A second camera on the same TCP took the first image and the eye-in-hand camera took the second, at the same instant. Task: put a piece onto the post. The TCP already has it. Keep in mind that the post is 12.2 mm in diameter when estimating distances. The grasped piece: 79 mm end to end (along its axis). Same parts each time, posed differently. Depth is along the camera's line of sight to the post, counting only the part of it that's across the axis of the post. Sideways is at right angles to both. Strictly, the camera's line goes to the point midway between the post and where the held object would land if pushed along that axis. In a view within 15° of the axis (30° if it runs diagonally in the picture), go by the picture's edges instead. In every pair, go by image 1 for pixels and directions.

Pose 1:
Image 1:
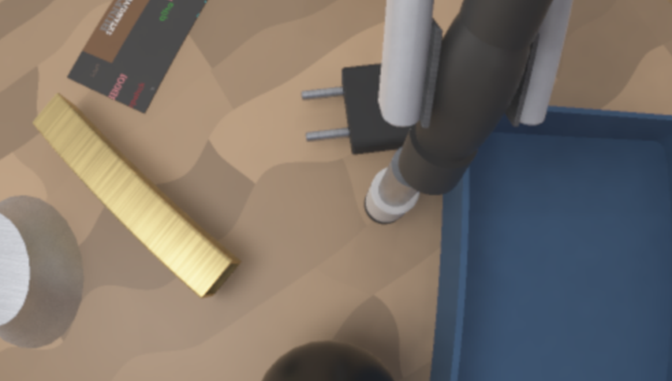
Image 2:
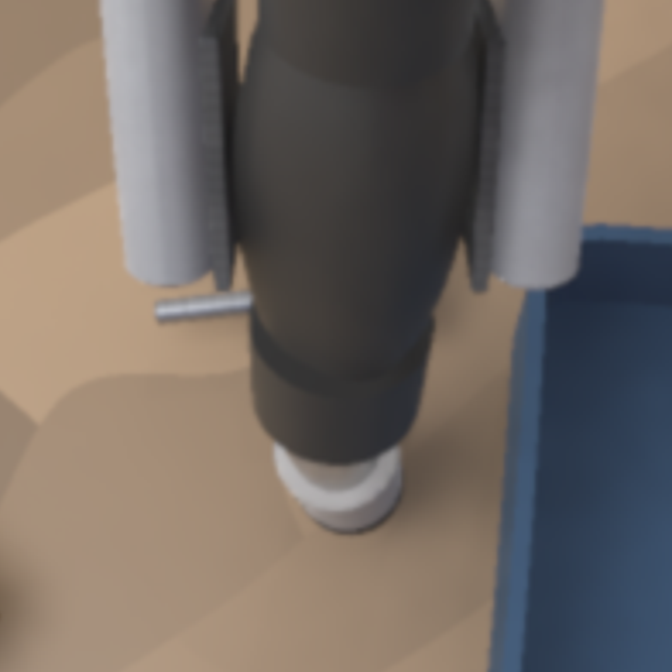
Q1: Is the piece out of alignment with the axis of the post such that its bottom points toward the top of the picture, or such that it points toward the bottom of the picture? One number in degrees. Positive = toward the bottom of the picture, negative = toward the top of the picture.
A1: +18
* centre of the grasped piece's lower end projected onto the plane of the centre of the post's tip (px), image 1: (425, 171)

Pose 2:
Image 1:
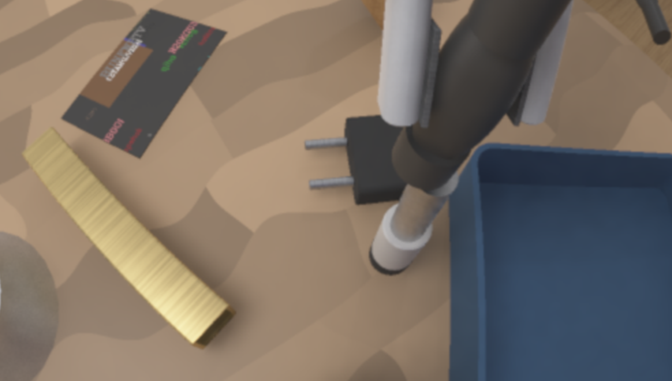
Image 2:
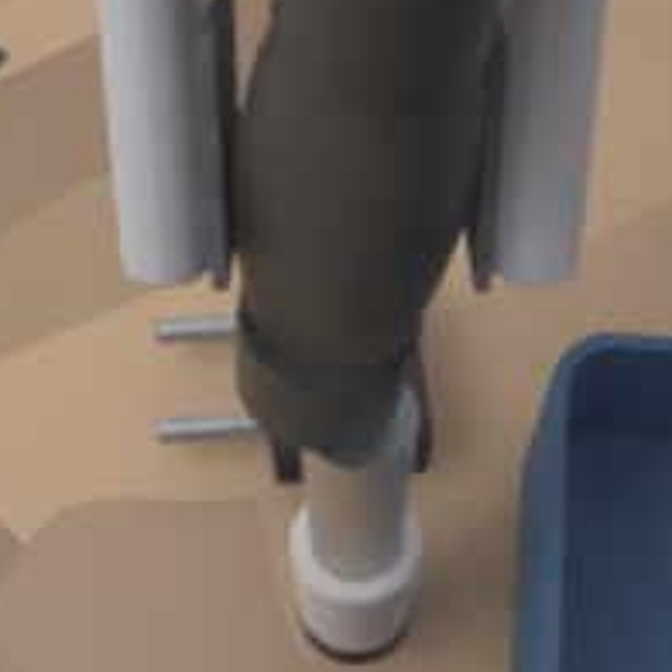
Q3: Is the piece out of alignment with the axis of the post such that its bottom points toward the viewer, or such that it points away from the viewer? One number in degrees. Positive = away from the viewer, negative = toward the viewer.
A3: -3
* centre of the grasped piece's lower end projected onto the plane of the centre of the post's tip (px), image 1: (420, 166)
